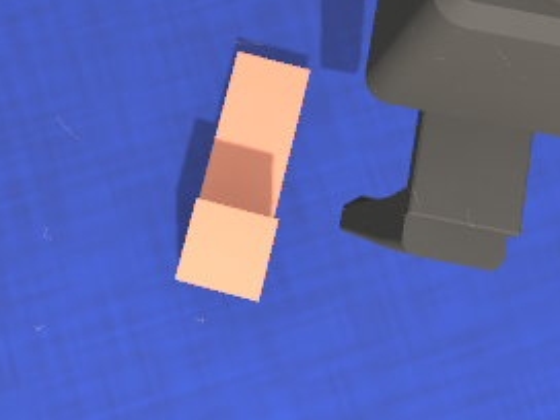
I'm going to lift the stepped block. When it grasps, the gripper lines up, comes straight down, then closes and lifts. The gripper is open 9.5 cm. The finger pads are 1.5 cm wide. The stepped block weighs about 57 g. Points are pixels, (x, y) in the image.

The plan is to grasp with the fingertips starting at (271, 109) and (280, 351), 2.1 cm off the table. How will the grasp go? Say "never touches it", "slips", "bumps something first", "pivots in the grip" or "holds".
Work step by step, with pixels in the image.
Way in: clear.
The fingers overlap it by 2.4 cm from their tips.
They meet a corner or a slope.
That's too steep for friction to hold.
Answer: slips
